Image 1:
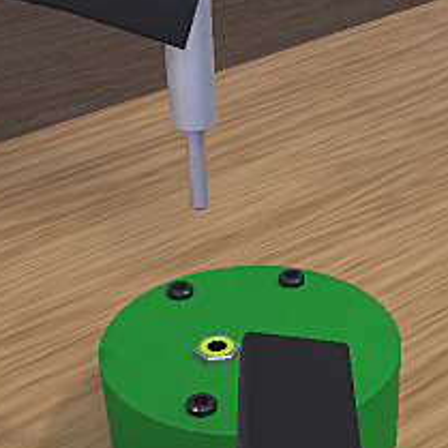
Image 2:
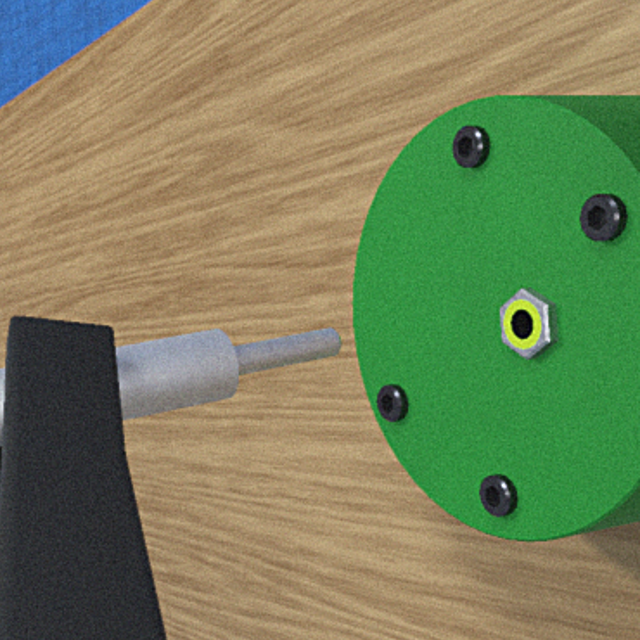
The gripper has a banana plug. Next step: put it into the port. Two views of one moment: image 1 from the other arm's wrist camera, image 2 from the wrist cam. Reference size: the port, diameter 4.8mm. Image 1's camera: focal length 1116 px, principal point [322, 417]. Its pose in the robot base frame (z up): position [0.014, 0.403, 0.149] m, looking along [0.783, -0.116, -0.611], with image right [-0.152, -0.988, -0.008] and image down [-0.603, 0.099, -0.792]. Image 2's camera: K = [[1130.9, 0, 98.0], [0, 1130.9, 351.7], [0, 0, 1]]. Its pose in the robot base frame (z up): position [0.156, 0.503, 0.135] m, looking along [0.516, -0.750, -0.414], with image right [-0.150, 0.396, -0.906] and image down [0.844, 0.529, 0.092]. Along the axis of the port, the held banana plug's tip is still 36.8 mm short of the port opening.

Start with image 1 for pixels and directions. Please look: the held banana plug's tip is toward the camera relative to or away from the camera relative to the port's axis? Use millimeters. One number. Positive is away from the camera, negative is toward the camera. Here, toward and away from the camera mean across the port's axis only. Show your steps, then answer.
Image 1: tip at [199, 207], port at [217, 346]
Image 2: tip at [335, 341], port at [522, 324]
Let g be the gap along the axis, d the offset away from image 1's camera, and s the offset to the right in image 1
s ≈ -1.4 mm
In image 1 it looks 29.6 mm out along the axis: 0.83 g + 0.56 d = 29.6
In image 2 it looks -0.5 mm across the axis (down is positive): 0.8 d - 0.61 s = -0.5
Solving: g = 36.8 mm, d = -1.7 mm
Answer: -1.7

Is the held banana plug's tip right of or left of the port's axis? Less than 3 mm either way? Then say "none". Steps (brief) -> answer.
Tip at [199, 207], port at [217, 346]
Gap along the axis ≈ 36.8 mm
Pushed straight in, it lands at [211, 350]
Its miss has a component of 5.9 px left
Scale that way ≈ 4.3 px/mm
Offset = 5.9 / 4.3 = 1.4 mm
Answer: none

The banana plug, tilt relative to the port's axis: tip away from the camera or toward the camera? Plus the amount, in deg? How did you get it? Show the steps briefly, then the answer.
If it were straight, the banana plug would be seen about 63° from end-on
It's seen about 69° from end-on
Its back end leans 69 - 63 = 6° away from the camera, so its tip points toward the camera
Answer: toward, 6°

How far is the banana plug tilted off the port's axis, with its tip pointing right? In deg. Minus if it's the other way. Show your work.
Tip at [199, 207]
30 mm back along its center line: [190, 64]
If it were straight, that would be at [188, 69]
The difference has a component of 2.4 px right
At about 5.08 px/mm, that's 2.4 / 5.08 = 0.5 mm
Its back end leans asin(0.5 / 30) = 1° that way, so its tip points left
Answer: -1
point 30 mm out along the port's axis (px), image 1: [208, 231]
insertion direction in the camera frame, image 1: [0.01, 0.79, 0.61]
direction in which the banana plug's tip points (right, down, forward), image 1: [0.01, 0.85, 0.52]
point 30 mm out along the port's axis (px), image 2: [365, 341]
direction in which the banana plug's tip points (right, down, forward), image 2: [0.92, -0.17, 0.34]
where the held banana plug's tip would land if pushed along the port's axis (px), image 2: [532, 320]
